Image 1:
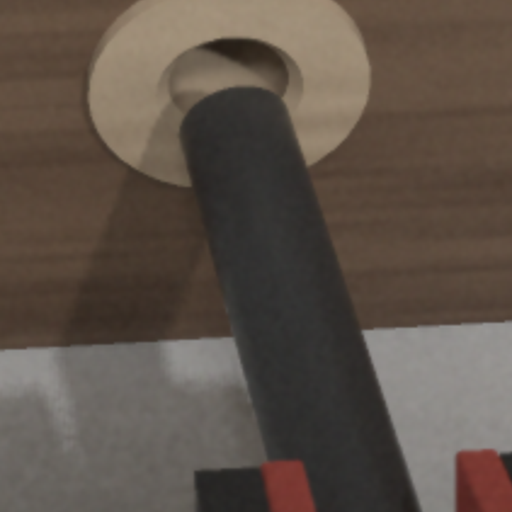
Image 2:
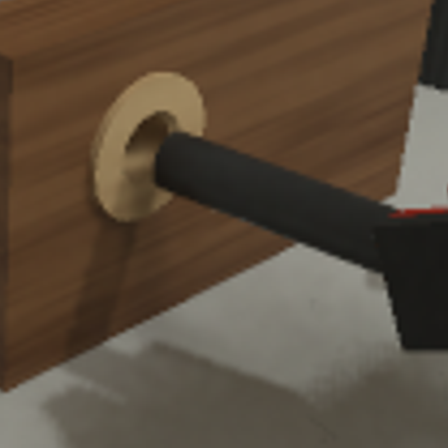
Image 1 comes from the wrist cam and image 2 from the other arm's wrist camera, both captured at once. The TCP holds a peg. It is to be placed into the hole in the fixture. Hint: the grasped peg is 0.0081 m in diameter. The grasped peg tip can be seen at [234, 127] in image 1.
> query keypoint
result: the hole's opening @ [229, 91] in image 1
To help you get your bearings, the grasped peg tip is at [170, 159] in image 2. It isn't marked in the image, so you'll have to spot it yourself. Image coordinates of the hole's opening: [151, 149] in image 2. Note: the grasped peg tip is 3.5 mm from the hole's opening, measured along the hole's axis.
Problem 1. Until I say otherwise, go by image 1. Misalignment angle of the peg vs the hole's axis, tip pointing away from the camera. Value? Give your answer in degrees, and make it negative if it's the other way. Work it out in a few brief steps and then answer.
If it were straight, the peg would be seen about 45° from end-on
It's seen about 46° from end-on
Its tail end leans 46 - 45 = 1° farther from the camera, so its tip points closer to the camera
=> -1
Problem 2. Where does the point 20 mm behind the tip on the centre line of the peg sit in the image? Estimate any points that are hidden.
[299, 342]
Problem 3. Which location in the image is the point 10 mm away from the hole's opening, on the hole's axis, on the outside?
[242, 192]
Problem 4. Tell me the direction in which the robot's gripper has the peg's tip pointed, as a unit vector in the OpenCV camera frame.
[-0.19, -0.68, 0.71]
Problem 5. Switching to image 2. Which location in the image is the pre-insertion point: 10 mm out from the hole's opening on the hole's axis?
[208, 176]
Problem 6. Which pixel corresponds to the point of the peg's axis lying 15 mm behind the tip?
[269, 196]
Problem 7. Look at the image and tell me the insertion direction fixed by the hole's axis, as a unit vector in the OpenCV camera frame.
[-0.64, -0.42, 0.65]
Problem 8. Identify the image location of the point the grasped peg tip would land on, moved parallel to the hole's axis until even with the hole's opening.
[151, 150]
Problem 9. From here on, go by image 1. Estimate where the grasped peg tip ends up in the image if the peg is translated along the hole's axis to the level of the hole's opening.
[229, 93]
